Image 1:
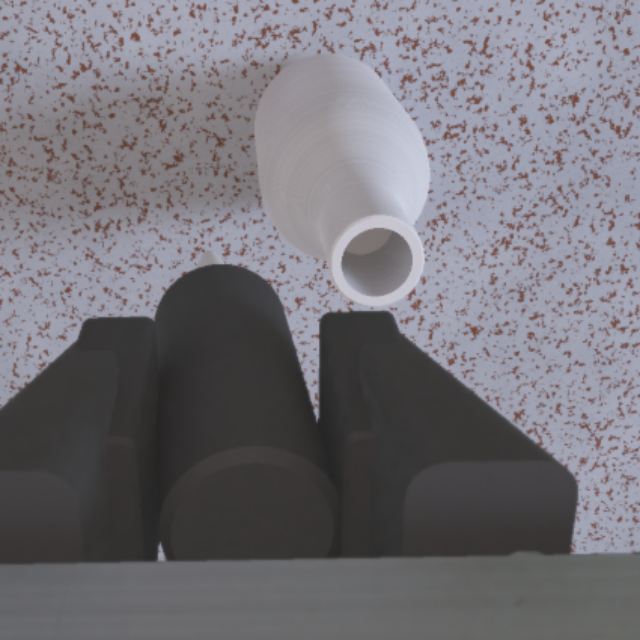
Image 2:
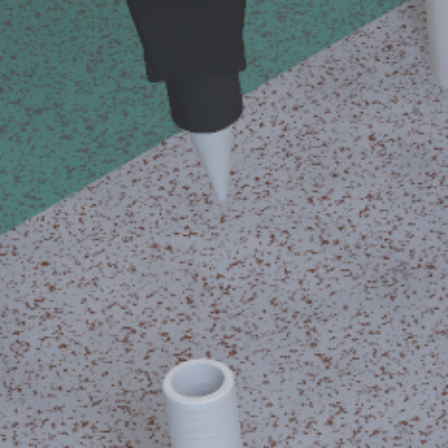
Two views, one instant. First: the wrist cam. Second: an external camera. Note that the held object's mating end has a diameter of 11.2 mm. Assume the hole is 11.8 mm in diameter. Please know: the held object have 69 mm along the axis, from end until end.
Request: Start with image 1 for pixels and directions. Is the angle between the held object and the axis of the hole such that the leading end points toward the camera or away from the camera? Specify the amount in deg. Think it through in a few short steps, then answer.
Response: Leading end at [209, 258]
50 mm back along its center line: [235, 426]
If it were straight, that would be at [201, 412]
The difference has a component of 20.4 px away from the camera
At about 9.16 px/mm, that's 20.4 / 9.16 = 2.2 mm
Its tail end leans asin(2.2 / 50) = 3° that way, so its leading end points toward the camera
=> Toward, 3°
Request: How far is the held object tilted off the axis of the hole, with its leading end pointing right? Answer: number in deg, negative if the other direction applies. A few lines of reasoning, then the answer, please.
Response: Leading end at [209, 258]
50 mm back along its center line: [235, 426]
If it were straight, that would be at [201, 412]
The difference has a component of 30.2 px right
At about 10.04 px/mm, that's 30.2 / 10.04 = 3.0 mm
Its tail end leans asin(3.0 / 50) = 3° that way, so its leading end points left
=> -3
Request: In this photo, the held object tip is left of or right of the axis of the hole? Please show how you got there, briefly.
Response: Leading end at [209, 258], hole at [376, 262]
Gap along the axis ≈ 28.6 mm
Pushed straight in, it lands at [211, 204]
Its miss has a component of 151.6 px left
Scale that way ≈ 6.16 px/mm
Offset = 151.6 / 6.16 = 24.6 mm
=> Left
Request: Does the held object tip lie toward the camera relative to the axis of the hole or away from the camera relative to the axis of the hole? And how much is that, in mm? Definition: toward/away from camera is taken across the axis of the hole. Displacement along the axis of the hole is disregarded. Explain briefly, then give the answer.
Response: Image 1: leading end at [209, 258], hole at [376, 262]
Image 2: leading end at [222, 197], hole at [197, 380]
Let g be the gap along the axis, d the offset away from image 1's camera, and s the offset to the right in image 1
s ≈ -24.6 mm
In image 1 it looks -9.3 mm out along the axis: 0.33 g + 0.93 d + 0.19 s = -9.3
In image 2 it looks 39.1 mm out along the axis: 0.78 g - 0.11 d - 0.61 s = 39.1
Solving: g = 28.7 mm, d = -15.2 mm
=> Toward, 15.2 mm
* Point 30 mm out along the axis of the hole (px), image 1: [402, 328]
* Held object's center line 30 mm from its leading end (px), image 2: [204, 90]
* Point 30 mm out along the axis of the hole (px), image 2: [182, 270]
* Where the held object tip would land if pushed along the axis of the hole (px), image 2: [234, 300]
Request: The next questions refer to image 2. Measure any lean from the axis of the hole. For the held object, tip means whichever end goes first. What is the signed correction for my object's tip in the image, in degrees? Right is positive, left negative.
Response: -2°
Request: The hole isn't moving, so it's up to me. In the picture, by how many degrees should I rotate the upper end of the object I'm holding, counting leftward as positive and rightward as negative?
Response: -2°
